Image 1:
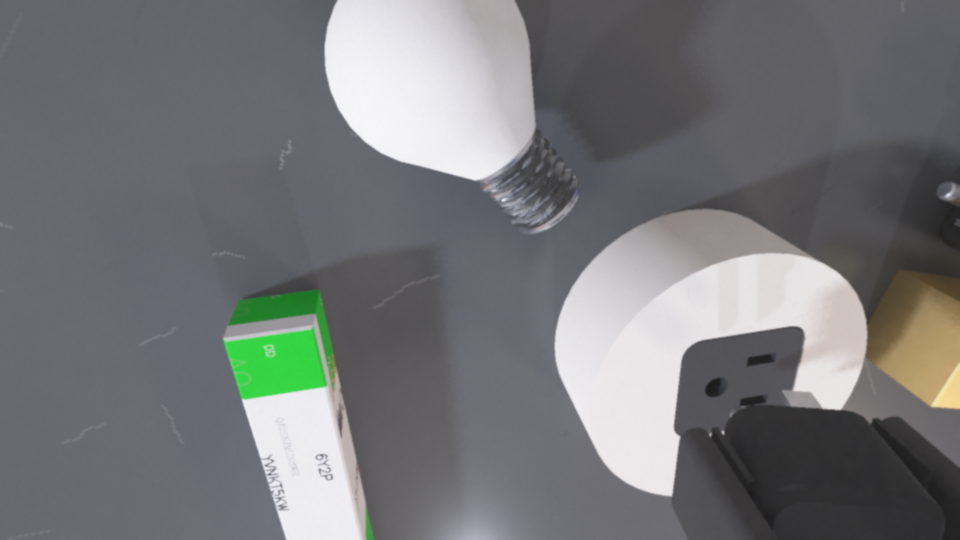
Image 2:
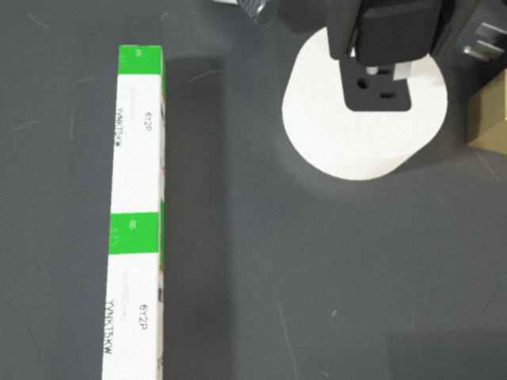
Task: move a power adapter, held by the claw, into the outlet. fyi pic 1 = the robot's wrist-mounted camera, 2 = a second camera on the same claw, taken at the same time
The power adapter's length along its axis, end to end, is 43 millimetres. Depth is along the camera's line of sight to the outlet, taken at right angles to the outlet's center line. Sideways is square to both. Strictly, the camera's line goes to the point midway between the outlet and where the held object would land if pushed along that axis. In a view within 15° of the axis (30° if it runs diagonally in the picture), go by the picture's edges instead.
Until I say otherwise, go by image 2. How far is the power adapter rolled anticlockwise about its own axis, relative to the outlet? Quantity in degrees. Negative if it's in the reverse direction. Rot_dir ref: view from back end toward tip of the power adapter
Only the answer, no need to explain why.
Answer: -3

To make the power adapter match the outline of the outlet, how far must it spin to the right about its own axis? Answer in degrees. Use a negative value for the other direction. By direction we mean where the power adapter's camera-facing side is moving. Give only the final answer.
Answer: +3

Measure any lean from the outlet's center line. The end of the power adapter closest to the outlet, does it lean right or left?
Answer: It leans right.

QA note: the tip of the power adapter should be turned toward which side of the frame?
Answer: Left
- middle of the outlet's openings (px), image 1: [738, 383]
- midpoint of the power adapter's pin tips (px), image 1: [766, 415]
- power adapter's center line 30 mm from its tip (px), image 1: [817, 506]
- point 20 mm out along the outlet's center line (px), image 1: [790, 439]
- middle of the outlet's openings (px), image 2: [375, 83]
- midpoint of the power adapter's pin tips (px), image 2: [386, 68]
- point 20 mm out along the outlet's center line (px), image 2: [394, 55]
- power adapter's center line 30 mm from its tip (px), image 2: [392, 12]
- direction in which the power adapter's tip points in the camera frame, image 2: [0.22, 0.41, 0.88]
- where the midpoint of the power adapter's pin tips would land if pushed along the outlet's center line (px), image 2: [375, 83]
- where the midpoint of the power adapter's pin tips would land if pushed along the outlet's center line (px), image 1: [738, 384]

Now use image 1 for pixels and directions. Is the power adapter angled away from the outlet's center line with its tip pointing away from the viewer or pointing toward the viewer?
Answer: away

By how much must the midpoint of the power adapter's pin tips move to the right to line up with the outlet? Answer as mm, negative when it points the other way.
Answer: 0

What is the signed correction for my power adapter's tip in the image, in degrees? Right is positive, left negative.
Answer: -9°

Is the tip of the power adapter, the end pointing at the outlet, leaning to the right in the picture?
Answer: Yes
